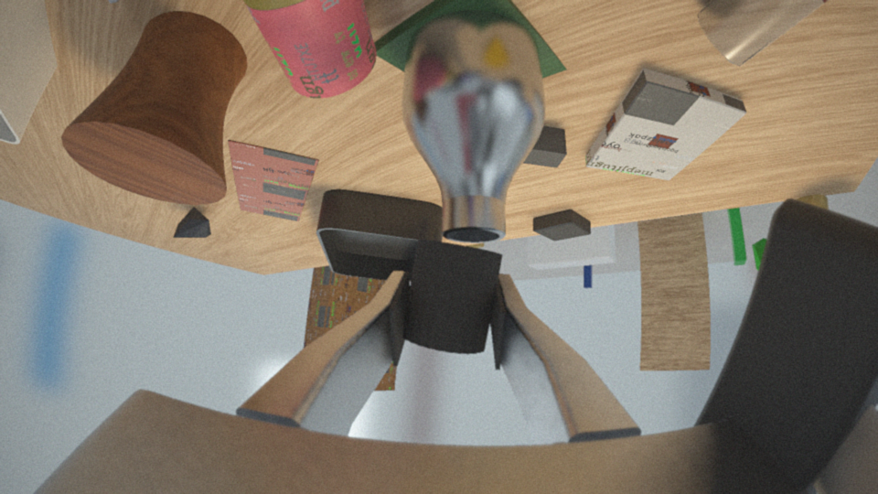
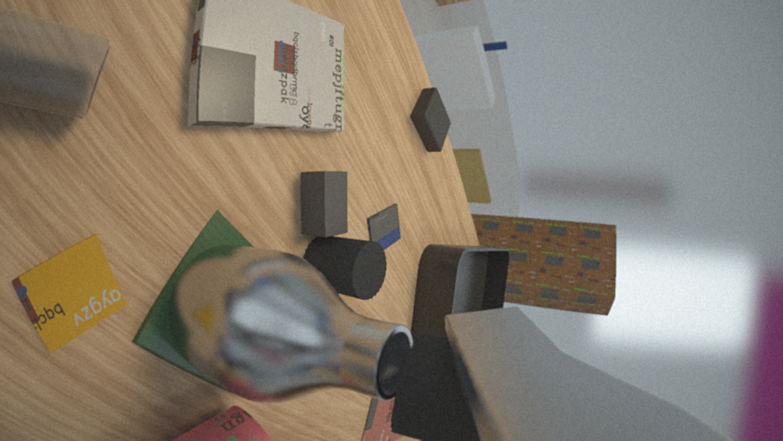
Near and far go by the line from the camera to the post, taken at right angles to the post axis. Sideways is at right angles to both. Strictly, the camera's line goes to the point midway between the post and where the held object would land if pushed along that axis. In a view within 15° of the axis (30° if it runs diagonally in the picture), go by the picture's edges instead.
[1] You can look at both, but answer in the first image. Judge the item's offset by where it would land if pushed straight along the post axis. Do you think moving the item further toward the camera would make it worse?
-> Yes
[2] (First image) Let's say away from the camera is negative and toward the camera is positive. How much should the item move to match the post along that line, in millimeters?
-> -1.6 mm
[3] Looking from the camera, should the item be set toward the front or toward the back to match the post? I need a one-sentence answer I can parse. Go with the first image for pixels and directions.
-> It should be set toward the back.
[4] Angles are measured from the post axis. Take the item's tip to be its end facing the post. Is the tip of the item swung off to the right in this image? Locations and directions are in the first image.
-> Yes.
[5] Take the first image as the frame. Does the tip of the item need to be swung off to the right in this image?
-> No.
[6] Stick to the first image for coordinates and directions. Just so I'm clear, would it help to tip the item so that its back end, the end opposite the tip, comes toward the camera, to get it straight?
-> Yes
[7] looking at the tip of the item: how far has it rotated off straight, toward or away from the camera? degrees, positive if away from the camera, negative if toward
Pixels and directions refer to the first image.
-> -9°
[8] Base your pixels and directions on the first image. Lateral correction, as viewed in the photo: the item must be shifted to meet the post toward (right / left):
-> Right
